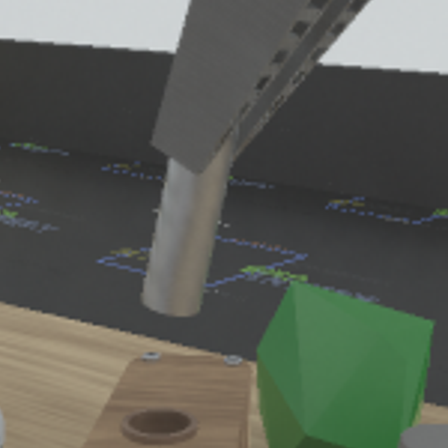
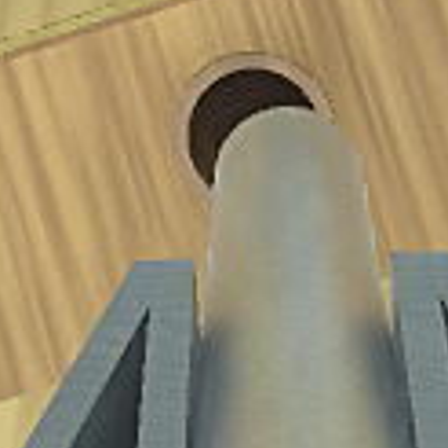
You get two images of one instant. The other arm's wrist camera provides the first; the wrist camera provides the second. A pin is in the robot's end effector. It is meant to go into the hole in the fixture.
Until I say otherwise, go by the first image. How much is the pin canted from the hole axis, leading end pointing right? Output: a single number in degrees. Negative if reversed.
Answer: -10
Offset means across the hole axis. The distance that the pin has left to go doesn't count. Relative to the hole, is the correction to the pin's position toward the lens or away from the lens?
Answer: Toward the lens
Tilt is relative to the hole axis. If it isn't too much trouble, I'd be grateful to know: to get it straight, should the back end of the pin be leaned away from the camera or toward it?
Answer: Away
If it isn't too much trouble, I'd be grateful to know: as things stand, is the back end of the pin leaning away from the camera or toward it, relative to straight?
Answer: Toward
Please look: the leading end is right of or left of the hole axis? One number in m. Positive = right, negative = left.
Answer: 0.0019
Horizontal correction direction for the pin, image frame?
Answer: left
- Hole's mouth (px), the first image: (159, 421)
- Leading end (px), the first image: (170, 304)
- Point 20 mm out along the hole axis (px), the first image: (161, 338)
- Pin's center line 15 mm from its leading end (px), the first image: (183, 241)
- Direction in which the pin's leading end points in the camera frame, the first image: [-0.23, 0.94, 0.26]
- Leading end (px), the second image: (288, 180)
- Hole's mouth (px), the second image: (253, 136)
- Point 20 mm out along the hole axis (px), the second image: (250, 163)
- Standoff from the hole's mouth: 0.0269 m
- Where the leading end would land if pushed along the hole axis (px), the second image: (287, 140)
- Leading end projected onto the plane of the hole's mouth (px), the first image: (168, 416)
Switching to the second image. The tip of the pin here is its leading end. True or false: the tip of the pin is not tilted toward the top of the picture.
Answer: False
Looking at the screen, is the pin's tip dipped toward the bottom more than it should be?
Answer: No
